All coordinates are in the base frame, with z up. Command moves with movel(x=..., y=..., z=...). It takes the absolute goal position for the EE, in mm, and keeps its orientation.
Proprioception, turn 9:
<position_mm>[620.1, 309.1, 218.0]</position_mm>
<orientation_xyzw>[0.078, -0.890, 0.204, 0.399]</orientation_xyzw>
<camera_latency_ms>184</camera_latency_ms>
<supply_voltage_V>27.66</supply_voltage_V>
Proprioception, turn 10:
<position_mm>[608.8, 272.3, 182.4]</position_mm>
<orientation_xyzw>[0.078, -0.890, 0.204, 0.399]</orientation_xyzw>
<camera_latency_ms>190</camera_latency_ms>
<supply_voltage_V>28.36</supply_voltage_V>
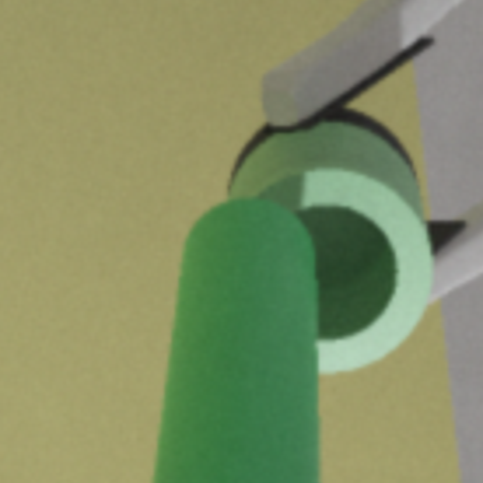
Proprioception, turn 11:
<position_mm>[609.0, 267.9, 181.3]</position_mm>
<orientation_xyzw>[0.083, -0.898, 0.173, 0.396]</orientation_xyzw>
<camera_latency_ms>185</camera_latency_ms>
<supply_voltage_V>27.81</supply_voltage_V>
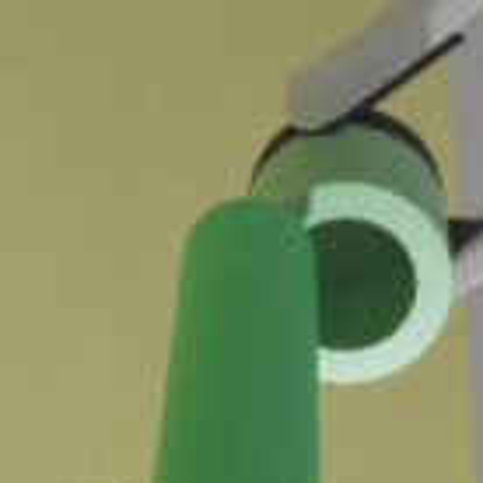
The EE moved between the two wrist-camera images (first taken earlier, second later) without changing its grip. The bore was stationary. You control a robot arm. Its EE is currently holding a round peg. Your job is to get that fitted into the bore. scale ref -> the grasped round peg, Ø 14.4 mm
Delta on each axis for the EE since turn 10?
[0.2, -4.4, -1.1]
